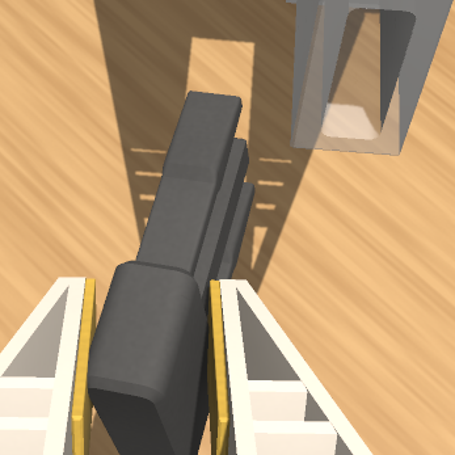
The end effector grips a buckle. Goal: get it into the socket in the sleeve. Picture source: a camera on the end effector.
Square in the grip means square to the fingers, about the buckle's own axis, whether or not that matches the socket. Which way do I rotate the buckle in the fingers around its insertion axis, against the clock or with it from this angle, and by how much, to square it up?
With the clock, 10.0°

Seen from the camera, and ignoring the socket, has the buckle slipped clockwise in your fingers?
No

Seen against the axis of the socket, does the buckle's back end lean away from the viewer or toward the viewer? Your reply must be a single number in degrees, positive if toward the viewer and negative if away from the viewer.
-0.9

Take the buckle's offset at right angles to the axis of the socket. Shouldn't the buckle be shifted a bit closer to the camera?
Yes

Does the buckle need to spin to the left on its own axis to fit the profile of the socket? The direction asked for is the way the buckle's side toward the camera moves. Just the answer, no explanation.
no

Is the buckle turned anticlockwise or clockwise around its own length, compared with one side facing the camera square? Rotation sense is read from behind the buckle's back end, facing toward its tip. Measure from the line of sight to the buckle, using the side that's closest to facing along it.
anticlockwise

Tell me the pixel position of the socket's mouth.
(365, 78)

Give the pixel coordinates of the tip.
(223, 144)

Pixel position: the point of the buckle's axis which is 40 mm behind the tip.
(144, 414)

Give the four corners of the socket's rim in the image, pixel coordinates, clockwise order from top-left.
(349, 6), (418, 12), (378, 140), (319, 135)

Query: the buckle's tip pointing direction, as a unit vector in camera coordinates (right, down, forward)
[0.26, -0.87, 0.41]

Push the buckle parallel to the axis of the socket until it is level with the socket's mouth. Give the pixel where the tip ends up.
(225, 123)

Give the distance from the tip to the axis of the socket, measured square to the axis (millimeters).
20.6 mm
